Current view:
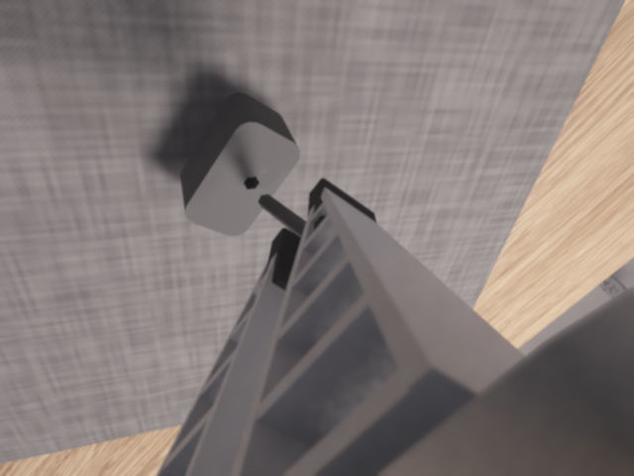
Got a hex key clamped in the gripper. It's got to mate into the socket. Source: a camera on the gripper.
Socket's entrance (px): x=251, y=183
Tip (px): x=264, y=200
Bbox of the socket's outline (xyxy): [243, 176, 259, 189]
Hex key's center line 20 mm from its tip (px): x=287, y=217
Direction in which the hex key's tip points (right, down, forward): [-0.50, -0.37, 0.78]
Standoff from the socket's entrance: 9.5 mm
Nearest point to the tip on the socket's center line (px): x=256, y=196
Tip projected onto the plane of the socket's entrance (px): x=259, y=186
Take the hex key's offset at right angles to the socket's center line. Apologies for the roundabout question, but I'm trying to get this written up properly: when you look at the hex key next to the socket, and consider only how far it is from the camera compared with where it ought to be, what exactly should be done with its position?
Move it closer to the camera
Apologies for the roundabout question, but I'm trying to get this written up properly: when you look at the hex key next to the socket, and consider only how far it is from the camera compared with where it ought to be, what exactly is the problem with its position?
It's too far from the camera
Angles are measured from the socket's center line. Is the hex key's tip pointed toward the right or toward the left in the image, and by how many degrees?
Toward the left, 16°
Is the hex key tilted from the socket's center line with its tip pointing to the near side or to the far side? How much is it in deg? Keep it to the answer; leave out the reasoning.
12° to the far side
